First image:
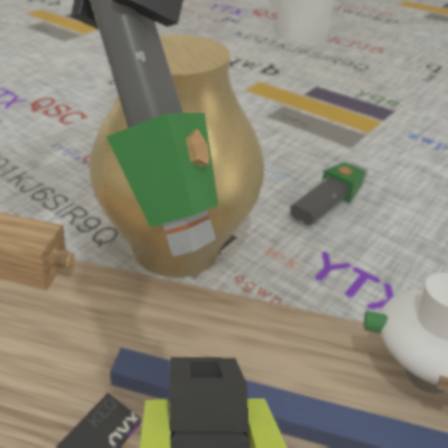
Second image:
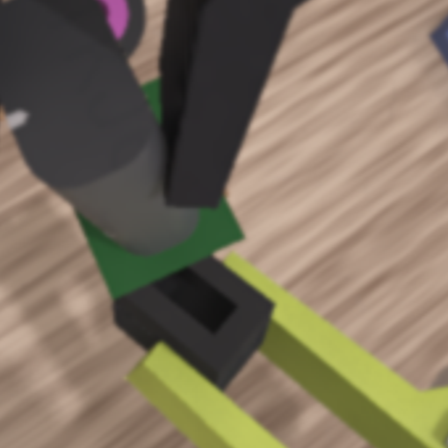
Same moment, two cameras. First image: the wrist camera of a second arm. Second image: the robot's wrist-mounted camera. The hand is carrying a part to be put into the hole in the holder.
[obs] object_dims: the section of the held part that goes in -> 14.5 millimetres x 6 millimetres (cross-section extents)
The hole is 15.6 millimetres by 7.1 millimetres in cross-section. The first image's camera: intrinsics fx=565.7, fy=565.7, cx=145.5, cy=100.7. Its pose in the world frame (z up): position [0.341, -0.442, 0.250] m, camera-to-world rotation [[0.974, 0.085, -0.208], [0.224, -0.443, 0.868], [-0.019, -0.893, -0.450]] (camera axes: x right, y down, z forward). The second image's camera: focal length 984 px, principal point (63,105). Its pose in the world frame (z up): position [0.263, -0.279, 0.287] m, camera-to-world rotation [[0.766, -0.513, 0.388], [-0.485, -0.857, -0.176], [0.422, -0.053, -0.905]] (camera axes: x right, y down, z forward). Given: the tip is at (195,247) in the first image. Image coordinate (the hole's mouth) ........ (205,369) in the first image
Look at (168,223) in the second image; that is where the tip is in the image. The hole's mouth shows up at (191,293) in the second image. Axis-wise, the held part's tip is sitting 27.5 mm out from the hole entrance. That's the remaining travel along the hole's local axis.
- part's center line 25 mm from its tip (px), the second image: (147,195)

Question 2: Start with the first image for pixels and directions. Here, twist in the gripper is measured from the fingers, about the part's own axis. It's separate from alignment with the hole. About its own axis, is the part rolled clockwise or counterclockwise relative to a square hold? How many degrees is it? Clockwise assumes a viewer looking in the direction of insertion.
25 deg counterclockwise
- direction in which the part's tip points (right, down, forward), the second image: [0.21, 0.26, 0.94]
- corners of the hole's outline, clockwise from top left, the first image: (189,361), (218,361), (223,377), (191,377)
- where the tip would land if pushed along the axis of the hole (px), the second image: (166,283)

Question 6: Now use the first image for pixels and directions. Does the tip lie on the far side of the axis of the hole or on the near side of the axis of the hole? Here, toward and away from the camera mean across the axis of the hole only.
far side

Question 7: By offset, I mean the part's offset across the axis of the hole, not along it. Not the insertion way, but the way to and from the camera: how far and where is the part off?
5 mm too far from the camera
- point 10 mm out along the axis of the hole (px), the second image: (194,273)

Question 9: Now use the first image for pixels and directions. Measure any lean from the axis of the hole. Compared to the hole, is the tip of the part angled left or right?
Right.
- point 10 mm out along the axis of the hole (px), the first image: (204,324)

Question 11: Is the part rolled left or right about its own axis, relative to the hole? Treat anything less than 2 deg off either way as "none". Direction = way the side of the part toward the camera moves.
left

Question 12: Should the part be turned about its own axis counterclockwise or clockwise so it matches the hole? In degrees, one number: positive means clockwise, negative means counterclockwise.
-27
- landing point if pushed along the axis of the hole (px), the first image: (198,364)
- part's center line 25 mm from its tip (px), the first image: (166,153)

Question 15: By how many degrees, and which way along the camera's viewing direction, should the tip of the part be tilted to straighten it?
4° toward the camera

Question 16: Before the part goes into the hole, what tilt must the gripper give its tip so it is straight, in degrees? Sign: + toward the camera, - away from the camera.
+4°

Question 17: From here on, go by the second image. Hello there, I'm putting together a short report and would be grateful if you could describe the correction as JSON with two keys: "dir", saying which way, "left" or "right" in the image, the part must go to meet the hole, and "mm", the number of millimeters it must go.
{"dir": "right", "mm": 5}

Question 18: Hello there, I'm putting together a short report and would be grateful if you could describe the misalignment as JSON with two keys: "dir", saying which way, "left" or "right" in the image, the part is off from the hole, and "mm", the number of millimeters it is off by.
{"dir": "left", "mm": 5}
